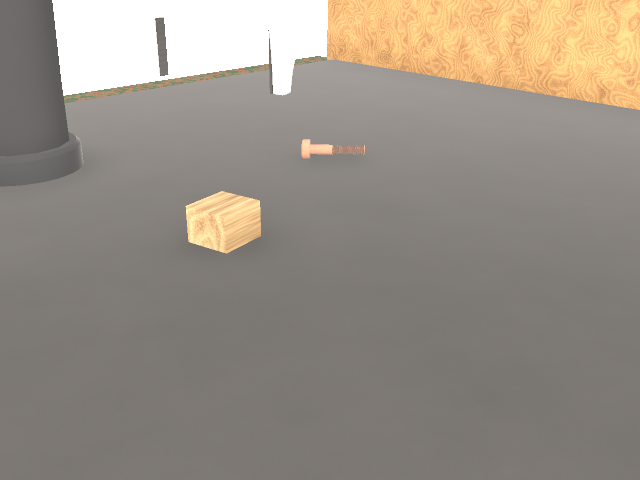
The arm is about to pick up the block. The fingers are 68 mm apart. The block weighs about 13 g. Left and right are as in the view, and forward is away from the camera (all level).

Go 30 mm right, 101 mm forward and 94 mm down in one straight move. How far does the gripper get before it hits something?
All the way
